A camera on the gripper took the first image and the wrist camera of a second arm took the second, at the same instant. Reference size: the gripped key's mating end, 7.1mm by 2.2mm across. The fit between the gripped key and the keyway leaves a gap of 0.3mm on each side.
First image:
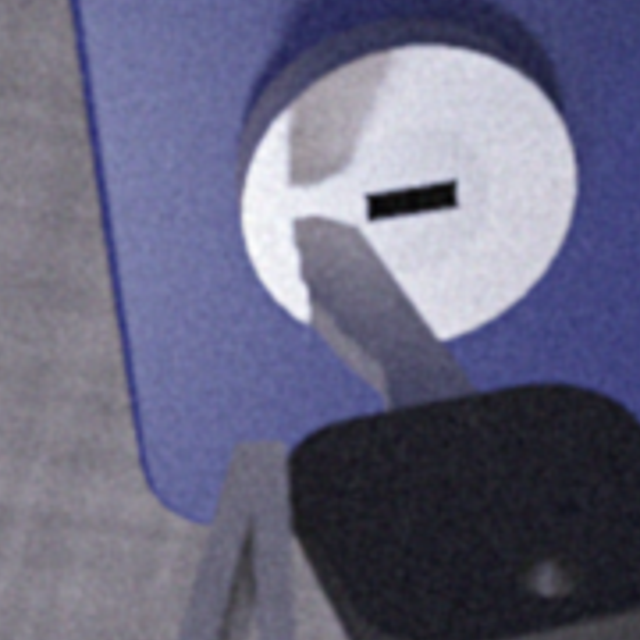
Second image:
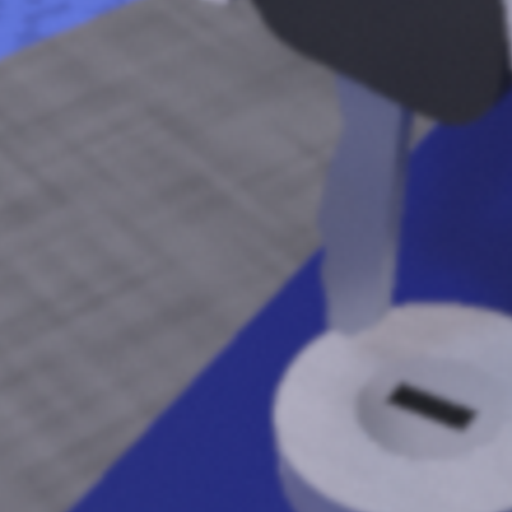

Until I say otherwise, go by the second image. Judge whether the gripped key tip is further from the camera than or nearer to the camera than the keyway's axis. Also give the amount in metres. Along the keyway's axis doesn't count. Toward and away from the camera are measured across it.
Further, 0.0063 m
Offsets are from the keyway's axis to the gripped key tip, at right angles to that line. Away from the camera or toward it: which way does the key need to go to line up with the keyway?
toward
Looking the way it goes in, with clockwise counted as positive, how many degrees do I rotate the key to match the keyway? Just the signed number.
-4.1
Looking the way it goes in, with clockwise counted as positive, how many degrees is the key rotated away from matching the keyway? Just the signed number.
+4.1
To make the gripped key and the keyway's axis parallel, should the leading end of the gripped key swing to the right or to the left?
Right
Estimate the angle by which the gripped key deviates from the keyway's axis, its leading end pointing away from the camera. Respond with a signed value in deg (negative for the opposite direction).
4.6
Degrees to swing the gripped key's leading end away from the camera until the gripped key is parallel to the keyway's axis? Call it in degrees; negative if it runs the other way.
-4.6
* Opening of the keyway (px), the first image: [411, 200]
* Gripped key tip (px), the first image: [303, 227]
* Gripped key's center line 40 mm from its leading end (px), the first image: [503, 526]
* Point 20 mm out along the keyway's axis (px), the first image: [470, 332]
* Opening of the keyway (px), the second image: [431, 407]
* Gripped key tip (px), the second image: [345, 325]
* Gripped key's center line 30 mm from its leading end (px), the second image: [374, 55]
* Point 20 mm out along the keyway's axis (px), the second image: [426, 225]
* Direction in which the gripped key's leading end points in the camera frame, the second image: [-0.04, 0.74, 0.67]
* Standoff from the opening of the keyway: 0.0041 m
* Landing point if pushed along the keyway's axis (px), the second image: [347, 360]
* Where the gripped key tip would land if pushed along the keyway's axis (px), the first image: [294, 202]
